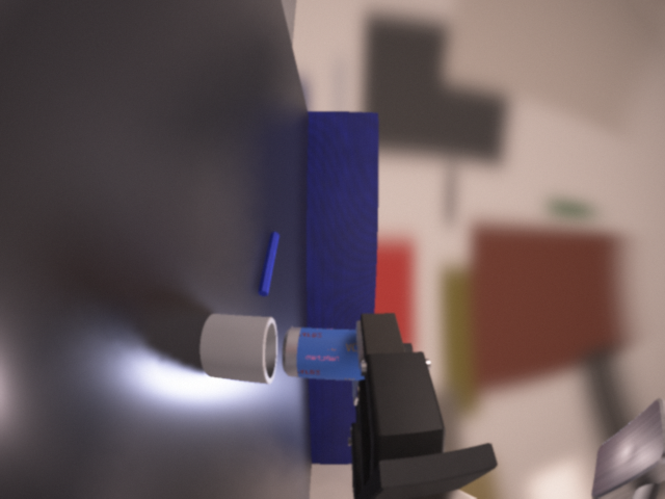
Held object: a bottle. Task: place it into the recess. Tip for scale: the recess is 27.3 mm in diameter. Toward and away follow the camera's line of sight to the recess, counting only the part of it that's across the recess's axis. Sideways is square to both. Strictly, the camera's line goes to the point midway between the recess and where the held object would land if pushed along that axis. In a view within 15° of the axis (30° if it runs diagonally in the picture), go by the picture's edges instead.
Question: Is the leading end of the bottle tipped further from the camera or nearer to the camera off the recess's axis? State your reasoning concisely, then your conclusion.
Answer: If it were straight, the bottle would be seen about 81° from end-on
It's seen about 79° from end-on
Its rear end leans 81 - 79 = 2° nearer to the camera, so its leading end points further from the camera
Final answer: further
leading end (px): [286, 351]
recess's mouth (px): [271, 350]
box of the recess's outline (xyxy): [265, 322, 276, 378]
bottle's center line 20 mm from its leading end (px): [328, 354]
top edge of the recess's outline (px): [272, 323]
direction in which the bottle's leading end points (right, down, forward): [-1.00, -0.03, 0.05]
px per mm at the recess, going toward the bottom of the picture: 2.0
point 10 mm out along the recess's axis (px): [291, 351]
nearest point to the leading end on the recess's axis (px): [286, 351]
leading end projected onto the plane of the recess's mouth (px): [271, 350]
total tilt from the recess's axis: 4°
